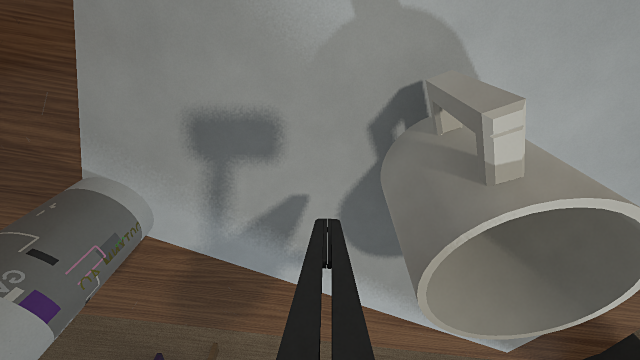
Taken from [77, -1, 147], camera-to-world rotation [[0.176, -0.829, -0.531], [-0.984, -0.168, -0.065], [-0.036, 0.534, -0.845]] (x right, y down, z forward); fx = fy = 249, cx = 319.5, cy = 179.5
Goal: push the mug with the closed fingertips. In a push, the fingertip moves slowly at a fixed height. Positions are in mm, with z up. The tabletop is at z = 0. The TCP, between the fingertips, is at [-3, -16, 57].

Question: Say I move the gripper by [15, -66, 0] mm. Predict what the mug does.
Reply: It slides along with almost no turn.

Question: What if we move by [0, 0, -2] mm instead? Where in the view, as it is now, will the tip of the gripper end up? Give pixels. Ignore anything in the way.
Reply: [327, 219]

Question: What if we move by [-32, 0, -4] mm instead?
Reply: [316, 258]

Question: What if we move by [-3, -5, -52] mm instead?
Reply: [334, 174]
